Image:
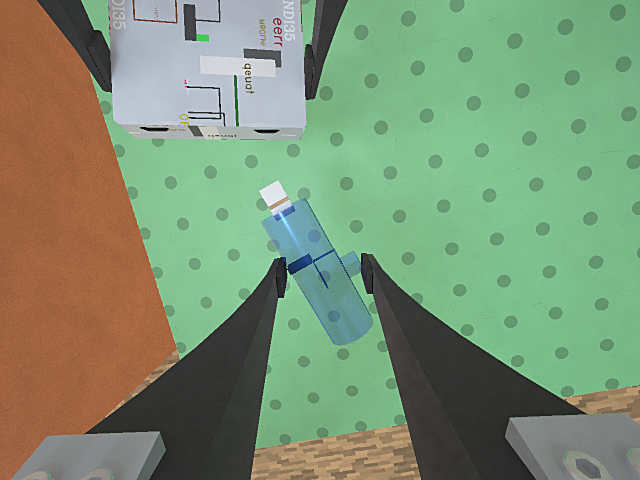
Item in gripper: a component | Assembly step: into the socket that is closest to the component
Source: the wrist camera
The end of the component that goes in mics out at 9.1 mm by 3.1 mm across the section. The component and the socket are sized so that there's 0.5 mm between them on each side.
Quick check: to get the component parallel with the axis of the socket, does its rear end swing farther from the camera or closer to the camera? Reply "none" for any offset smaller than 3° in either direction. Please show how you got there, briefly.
If it were straight, the component would be seen about 80° from end-on
It's seen about 88° from end-on
Its rear end leans 88 - 80 = 8° farther from the camera, so its tip points closer to the camera
Answer: closer
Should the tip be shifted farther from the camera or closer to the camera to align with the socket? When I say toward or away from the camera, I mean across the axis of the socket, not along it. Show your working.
Tip at [269, 185], socket at [266, 131]
Gap along the axis ≈ 22.9 mm
Pushed straight in, it lands at [266, 129]
Its miss has a component of 1.5 px closer to the camera
Scale that way ≈ 0.84 px/mm
Offset = 1.5 / 0.84 = 1.8 mm
Answer: farther
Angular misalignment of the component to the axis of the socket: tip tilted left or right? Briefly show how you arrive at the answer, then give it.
Tip at [269, 185]
50 mm back along its center line: [327, 286]
If it were straight, that would be at [274, 306]
The difference has a component of 54.8 px right
At about 2.34 px/mm, that's 54.8 / 2.34 = 23.4 mm
Its rear end leans asin(23.4 / 50) = 28° that way, so its tip points left
Answer: left
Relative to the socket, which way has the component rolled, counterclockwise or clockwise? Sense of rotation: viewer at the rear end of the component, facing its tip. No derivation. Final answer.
counterclockwise
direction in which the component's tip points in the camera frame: [-0.48, -0.86, -0.18]
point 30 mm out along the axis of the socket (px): [269, 203]
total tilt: 29°
